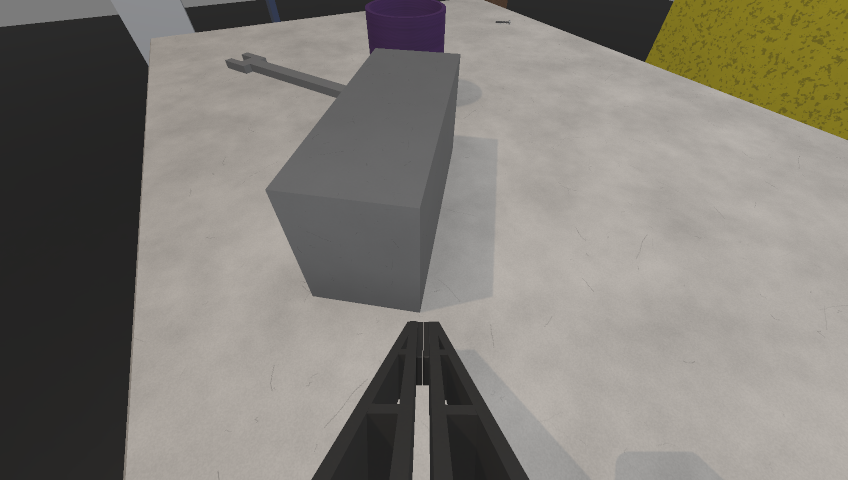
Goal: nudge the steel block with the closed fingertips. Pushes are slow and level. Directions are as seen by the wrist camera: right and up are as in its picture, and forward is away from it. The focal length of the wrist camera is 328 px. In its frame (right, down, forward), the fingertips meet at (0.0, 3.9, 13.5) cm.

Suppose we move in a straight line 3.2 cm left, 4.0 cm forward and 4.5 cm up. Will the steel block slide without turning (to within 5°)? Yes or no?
No

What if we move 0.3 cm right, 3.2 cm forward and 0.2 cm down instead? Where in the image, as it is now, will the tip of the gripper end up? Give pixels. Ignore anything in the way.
(428, 319)

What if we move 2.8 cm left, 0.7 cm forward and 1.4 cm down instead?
(358, 362)

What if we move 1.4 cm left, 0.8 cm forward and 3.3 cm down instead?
(390, 404)

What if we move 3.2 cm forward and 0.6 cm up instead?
(423, 303)
